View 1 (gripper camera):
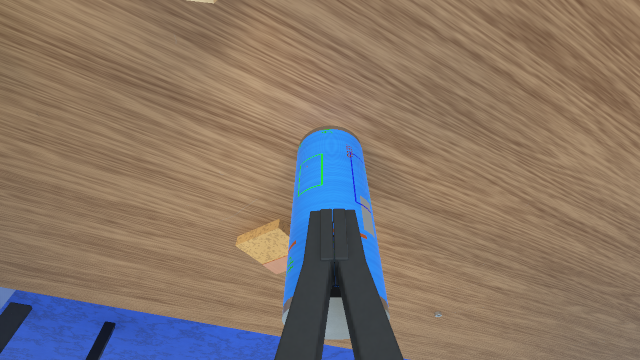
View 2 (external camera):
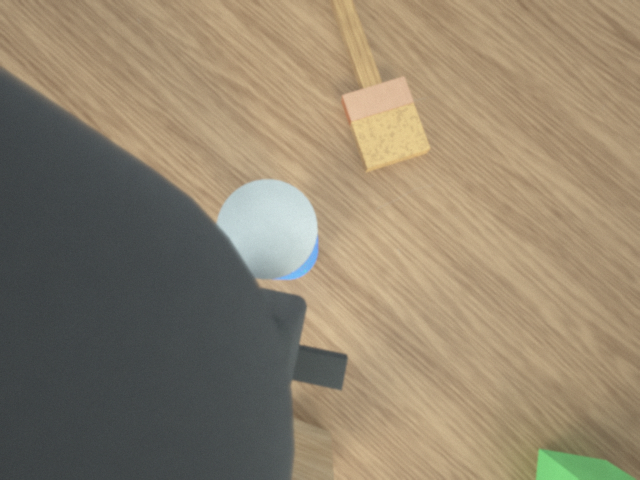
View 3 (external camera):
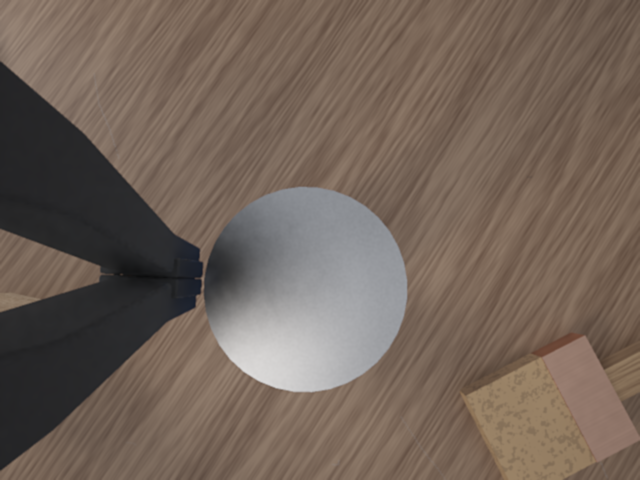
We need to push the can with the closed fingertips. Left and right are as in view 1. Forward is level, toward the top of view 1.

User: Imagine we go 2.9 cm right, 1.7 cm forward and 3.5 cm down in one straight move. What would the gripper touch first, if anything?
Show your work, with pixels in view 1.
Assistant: Path of the gripper's tip: (333, 223) to (389, 146)
Height above the table: 10.8 cm to 7.3 cm
Nothing is in the way.
Answer: Nothing
